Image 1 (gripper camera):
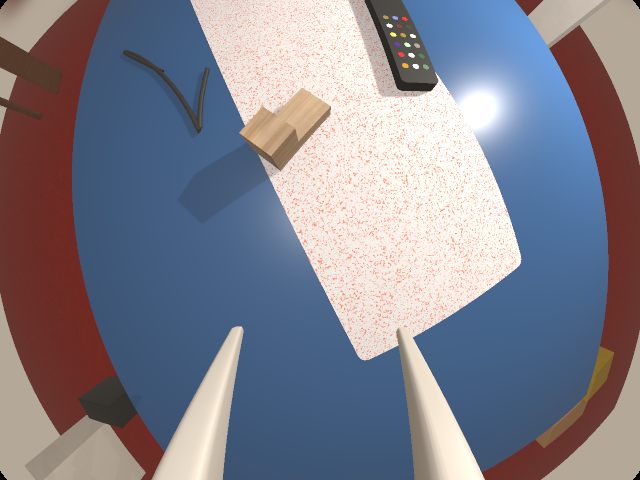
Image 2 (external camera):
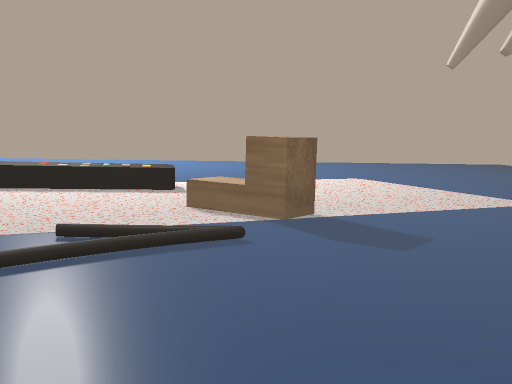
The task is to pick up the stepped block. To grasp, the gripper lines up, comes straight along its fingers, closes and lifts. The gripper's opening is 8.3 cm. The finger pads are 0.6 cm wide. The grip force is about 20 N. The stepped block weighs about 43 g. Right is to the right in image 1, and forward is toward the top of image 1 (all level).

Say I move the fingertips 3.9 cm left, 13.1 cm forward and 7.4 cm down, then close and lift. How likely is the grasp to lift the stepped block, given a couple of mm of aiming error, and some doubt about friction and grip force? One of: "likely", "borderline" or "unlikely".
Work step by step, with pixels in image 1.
Open fingertips: (227, 141) and (322, 137)
Their height above the table: 2.6 cm
Way in: clear.
The fingers overlap it by 2.8 cm from their tips.
Width at the pads: 4.3 cm
Once gripped, the pads press on it head-on.
Weight: about 43 g
Center of mass: (283, 131)
The pads can hold that.
Answer: likely

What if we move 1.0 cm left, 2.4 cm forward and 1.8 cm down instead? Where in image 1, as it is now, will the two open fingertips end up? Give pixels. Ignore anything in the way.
(233, 279) and (373, 281)

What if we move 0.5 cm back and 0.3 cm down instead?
(245, 334) and (394, 335)

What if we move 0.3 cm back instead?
(244, 334) and (397, 335)

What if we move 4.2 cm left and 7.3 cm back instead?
(199, 415) and (319, 430)

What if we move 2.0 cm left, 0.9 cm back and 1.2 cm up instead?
(203, 349) and (363, 358)

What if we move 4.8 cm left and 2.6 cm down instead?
(190, 308) and (309, 316)

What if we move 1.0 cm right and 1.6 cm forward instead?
(258, 301) and (416, 300)
